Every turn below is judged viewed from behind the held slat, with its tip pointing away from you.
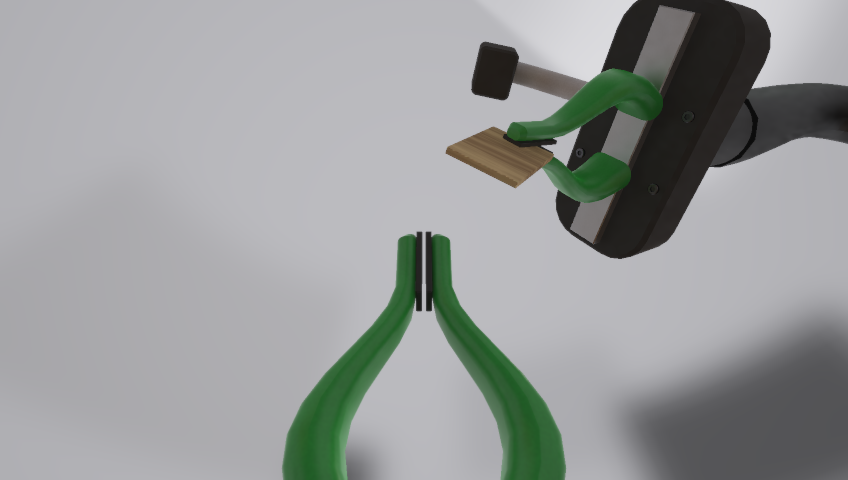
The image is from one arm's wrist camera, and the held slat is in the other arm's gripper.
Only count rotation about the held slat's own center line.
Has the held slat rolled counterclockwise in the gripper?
yes
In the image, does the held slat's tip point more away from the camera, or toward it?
toward
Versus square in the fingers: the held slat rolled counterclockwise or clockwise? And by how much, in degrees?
counterclockwise, 5°
